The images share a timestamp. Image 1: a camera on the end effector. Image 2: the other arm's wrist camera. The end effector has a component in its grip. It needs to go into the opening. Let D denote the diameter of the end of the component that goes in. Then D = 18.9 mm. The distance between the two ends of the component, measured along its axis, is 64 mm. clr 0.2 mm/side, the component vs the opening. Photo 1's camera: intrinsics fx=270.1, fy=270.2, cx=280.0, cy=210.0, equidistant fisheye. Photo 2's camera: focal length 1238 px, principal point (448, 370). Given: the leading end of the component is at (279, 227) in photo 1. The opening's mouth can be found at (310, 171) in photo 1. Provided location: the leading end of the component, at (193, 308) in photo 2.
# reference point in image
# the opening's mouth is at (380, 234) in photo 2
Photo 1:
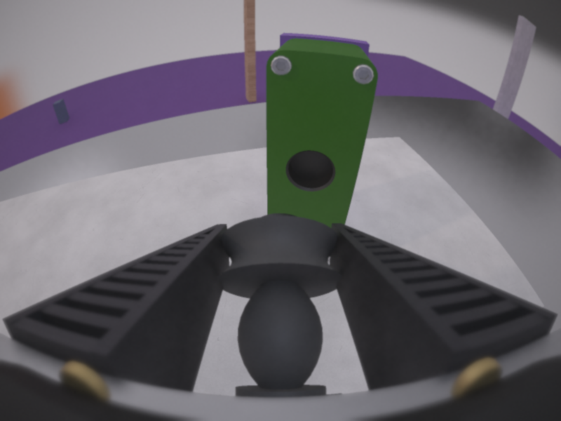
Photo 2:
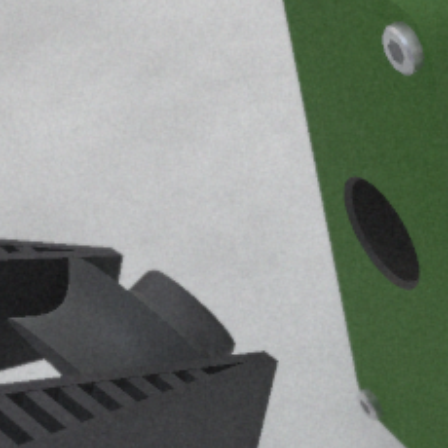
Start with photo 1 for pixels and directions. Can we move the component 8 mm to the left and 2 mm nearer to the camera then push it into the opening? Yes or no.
No. That move goes the wrong way. Swing the component's tail end 11° to the left and 13° nearer to the camera, pivoting on its tip. Shift the component 8 mm to the right and 2 mm nearer to the camera. Then slide it straight in.
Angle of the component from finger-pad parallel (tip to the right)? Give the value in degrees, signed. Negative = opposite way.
0
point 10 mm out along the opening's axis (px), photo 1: (308, 186)
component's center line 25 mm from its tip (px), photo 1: (279, 299)
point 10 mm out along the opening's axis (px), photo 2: (332, 262)
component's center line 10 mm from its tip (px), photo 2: (151, 353)
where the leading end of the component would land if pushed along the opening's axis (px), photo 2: (354, 217)
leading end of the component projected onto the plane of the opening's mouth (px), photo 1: (291, 172)
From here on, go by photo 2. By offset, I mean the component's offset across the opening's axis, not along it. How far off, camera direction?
7 mm too far from the camera.
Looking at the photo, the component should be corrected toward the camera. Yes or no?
Yes
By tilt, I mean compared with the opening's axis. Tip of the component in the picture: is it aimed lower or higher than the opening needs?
higher
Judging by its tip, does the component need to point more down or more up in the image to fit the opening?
down
